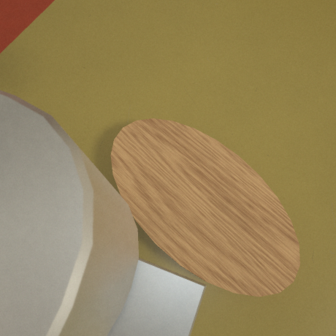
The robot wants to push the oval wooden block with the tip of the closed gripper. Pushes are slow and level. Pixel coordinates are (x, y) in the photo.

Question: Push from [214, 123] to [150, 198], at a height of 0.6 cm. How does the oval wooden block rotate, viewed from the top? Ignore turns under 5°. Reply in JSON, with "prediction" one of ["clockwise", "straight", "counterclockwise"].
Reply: {"prediction": "counterclockwise"}
